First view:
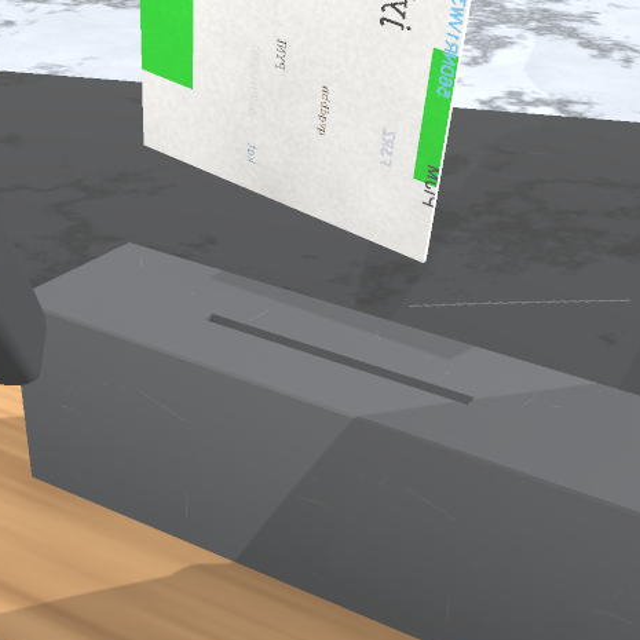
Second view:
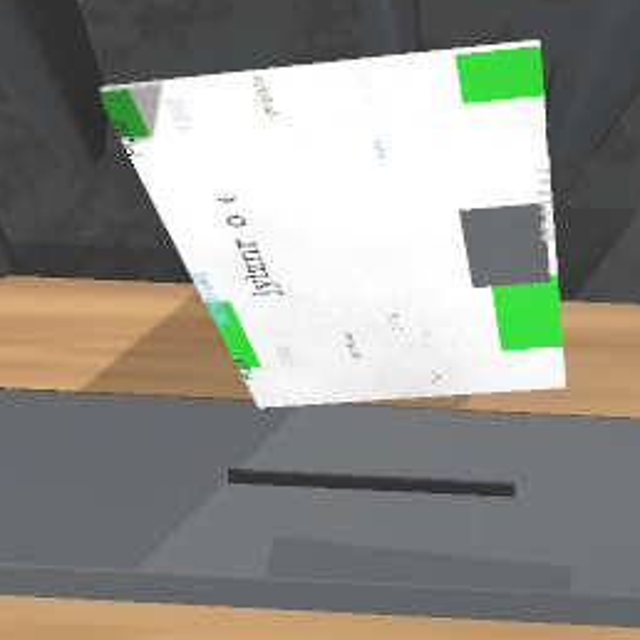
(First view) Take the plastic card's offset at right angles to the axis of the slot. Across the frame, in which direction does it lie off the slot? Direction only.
left
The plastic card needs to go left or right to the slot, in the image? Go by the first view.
Right
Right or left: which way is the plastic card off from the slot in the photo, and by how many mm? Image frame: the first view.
Left, 9 mm
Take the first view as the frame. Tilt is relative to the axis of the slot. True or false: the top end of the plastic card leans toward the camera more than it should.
True
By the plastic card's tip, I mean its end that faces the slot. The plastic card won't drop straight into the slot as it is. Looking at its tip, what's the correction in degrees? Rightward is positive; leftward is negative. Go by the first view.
+3°
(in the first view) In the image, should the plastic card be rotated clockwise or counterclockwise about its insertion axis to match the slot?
clockwise
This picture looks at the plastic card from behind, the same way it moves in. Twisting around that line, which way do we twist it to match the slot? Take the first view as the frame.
Clockwise.
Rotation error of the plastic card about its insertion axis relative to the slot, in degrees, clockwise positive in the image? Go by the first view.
-3
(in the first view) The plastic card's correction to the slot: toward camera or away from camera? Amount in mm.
Away from camera, 4 mm.
